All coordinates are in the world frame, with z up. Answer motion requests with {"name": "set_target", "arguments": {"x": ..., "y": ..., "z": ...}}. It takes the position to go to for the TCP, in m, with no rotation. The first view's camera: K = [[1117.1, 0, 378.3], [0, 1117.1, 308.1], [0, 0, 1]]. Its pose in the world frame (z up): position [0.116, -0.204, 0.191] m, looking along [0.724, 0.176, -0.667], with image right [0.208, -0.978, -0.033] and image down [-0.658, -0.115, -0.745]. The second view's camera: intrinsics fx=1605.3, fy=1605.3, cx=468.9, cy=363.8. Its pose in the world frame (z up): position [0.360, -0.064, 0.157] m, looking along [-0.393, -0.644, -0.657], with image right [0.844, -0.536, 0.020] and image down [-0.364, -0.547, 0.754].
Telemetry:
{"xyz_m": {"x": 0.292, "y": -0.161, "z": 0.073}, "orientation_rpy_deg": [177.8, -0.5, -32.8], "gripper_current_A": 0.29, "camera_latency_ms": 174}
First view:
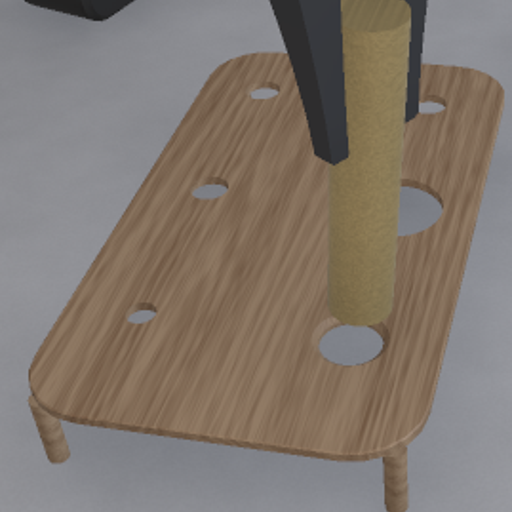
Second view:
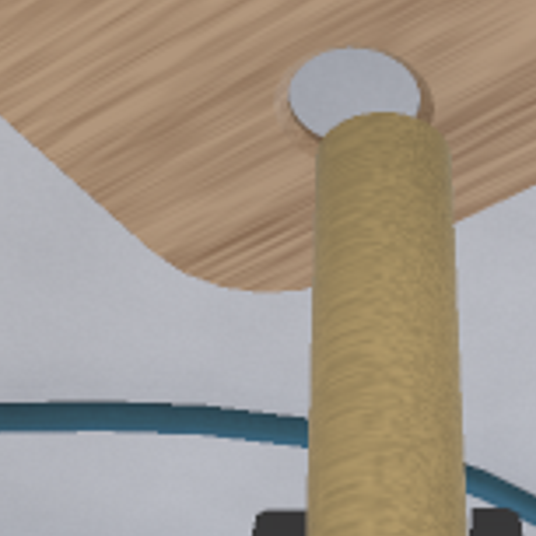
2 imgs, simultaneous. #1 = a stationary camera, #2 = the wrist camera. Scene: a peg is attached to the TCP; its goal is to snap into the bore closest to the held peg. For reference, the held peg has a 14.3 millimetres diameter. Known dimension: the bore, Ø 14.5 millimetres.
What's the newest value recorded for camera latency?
174 ms
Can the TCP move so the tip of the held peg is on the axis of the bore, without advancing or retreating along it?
{"name": "set_target", "arguments": {"x": 0.289, "y": -0.159, "z": 0.073}}
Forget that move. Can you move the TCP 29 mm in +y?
{"name": "set_target", "arguments": {"x": 0.292, "y": -0.132, "z": 0.073}}
